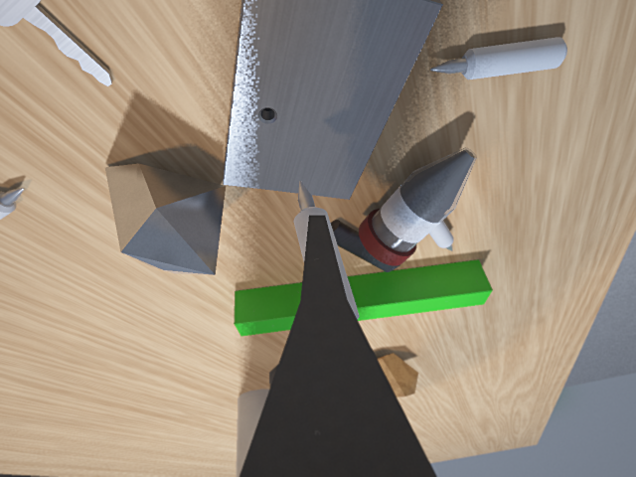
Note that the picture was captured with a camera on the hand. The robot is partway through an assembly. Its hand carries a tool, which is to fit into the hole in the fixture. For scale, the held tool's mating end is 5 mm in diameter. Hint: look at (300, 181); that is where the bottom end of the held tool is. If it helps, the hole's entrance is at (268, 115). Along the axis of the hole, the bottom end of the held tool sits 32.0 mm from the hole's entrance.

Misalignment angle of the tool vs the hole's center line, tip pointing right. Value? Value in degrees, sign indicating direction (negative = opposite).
-7
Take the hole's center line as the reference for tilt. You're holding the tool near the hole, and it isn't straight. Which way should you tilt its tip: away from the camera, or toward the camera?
away
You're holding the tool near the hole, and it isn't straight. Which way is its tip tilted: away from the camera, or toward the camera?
toward
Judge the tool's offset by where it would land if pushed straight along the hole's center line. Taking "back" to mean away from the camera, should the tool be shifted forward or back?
forward
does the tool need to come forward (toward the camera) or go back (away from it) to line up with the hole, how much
forward, 5 mm
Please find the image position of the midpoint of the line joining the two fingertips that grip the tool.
(316, 242)
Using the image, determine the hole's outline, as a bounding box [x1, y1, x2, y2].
[260, 109, 275, 121]
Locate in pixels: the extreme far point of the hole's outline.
(268, 121)
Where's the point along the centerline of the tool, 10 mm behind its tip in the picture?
(307, 205)
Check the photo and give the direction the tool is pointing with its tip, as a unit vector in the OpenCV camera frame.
[-0.24, -0.84, 0.50]
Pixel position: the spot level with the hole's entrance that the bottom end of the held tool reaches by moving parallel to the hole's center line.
(293, 124)
